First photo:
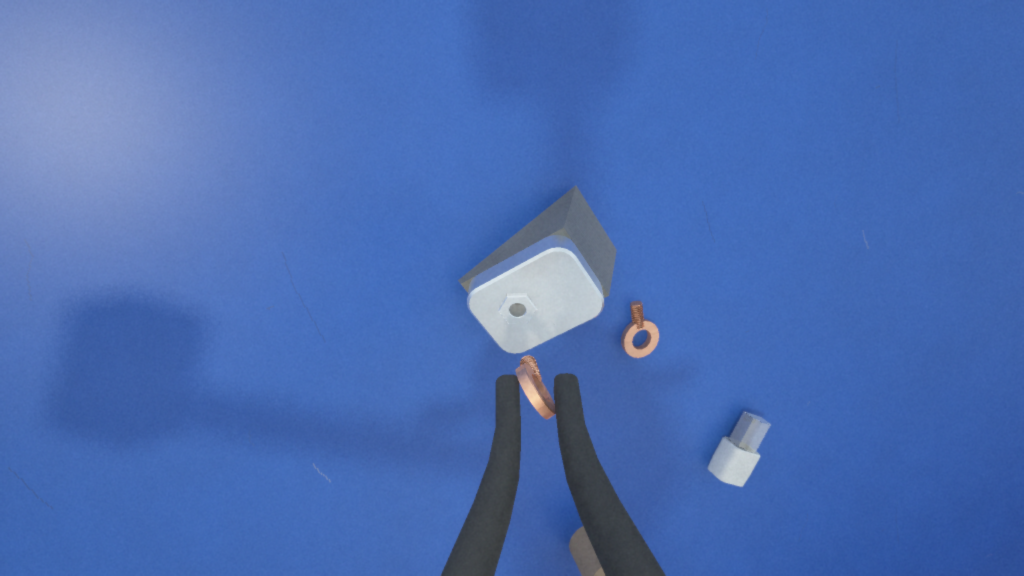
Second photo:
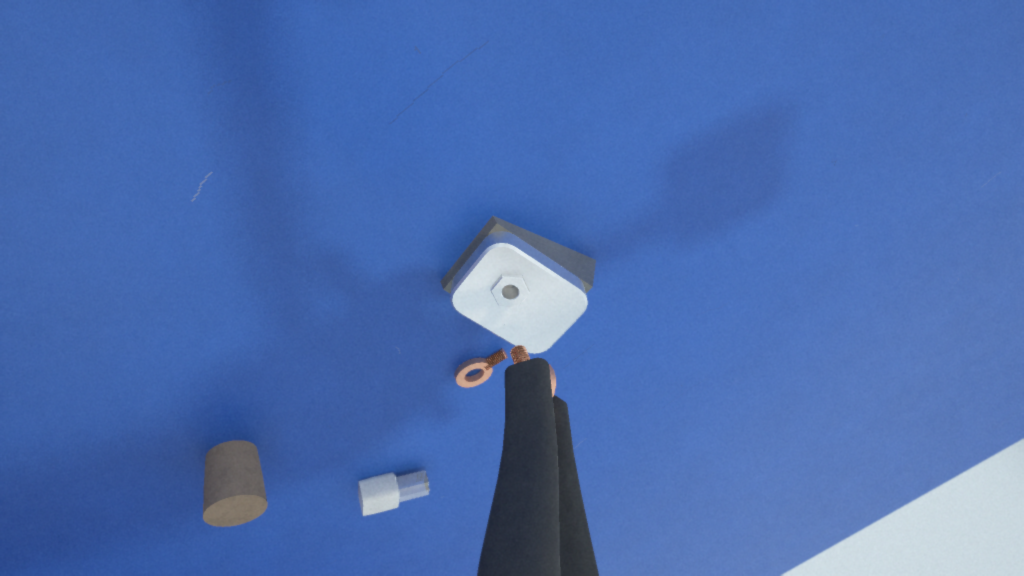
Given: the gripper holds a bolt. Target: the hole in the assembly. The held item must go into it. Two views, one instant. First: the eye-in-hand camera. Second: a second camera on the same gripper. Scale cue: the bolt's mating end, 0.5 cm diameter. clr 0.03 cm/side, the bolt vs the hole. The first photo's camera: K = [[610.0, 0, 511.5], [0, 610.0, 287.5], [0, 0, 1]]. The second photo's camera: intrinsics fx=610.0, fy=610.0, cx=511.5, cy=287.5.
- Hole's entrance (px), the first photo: [517, 310]
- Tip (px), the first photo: [527, 362]
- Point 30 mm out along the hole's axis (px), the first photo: [515, 368]
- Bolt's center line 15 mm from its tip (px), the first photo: [535, 389]
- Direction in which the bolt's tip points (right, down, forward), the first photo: [-0.13, -0.38, 0.92]
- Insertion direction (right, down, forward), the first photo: [0.02, -0.54, 0.84]
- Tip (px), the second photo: [518, 350]
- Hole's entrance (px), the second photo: [510, 292]
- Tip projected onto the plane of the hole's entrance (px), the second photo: [515, 300]
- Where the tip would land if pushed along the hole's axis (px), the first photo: [527, 309]

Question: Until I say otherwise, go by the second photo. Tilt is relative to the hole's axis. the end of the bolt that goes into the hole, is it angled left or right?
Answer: left

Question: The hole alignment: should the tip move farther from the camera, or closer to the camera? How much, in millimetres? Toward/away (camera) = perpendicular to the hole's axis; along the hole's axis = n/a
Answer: 3.1 mm closer

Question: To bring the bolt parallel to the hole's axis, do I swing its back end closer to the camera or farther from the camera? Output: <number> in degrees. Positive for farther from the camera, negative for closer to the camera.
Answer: -5
